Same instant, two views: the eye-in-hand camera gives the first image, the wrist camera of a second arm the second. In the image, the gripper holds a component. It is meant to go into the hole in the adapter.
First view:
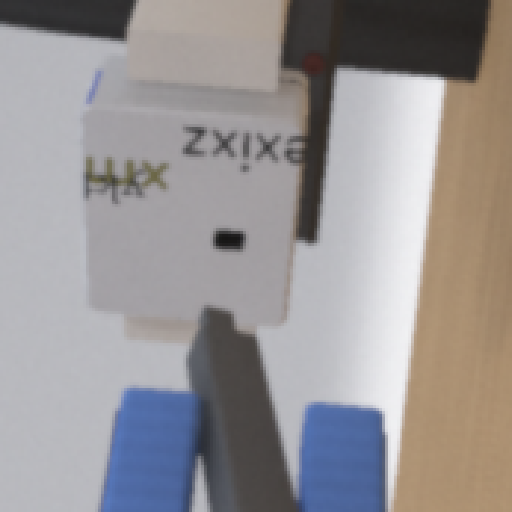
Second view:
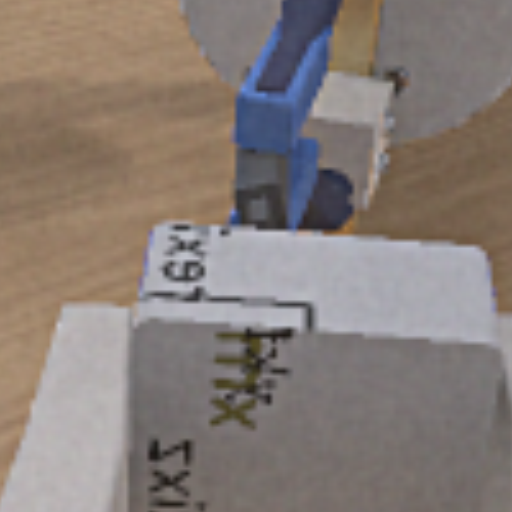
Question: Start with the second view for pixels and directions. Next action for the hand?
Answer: Tilt the component's tail end 11° to the near side, pivoting on its tip. Roll it 17° counterclockwise, as seen from its tail end. Shift the component 7.9 mm right. Then guide it straight in.

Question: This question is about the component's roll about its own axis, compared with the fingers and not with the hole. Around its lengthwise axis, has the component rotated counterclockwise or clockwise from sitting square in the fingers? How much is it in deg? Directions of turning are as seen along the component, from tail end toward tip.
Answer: Unclear from this view: probably between 32° clockwise and 1° clockwise. I'd look again from closer, or from another side.

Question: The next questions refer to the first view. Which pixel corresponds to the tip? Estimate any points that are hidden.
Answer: (215, 316)

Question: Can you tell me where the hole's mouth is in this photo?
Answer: (229, 240)

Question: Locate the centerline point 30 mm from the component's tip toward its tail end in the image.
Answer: (248, 485)

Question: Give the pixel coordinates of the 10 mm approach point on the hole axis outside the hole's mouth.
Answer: (224, 278)

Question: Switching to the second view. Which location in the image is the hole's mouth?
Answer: (322, 397)

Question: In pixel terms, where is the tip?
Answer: (260, 233)

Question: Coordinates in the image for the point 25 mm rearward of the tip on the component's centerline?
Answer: (262, 162)

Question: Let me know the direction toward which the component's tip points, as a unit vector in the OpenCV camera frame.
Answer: [0.02, 0.41, -0.91]

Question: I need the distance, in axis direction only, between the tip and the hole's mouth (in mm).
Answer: 30.2 mm

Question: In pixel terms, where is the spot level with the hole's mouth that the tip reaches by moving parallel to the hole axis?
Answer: (248, 391)

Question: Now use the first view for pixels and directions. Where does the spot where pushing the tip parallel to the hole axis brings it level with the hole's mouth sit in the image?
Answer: (232, 191)
